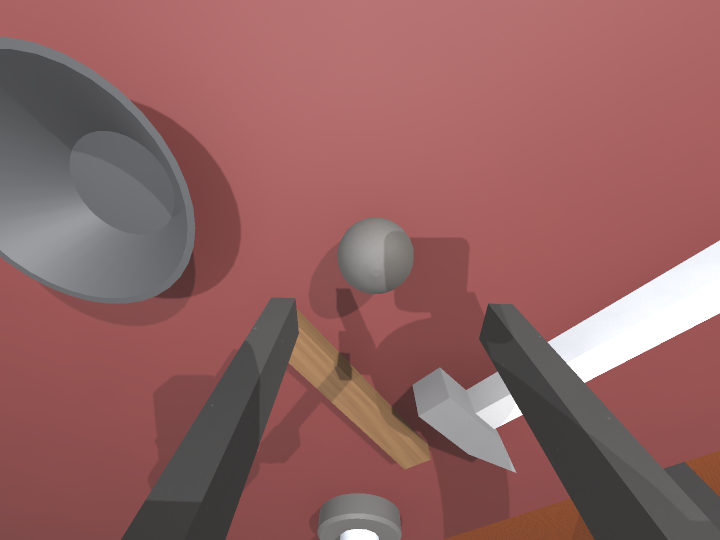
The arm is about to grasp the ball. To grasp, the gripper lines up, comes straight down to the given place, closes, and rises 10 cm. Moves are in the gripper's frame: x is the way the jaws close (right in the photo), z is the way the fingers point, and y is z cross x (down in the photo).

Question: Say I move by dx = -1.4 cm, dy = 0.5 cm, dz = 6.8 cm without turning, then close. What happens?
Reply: It's held firmly, and lifts cleanly.

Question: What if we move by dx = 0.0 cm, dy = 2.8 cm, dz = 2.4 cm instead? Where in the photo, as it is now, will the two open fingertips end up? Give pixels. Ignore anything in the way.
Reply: (313, 334) and (450, 338)

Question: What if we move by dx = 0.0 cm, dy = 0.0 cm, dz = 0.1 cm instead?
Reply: (297, 314) and (482, 320)
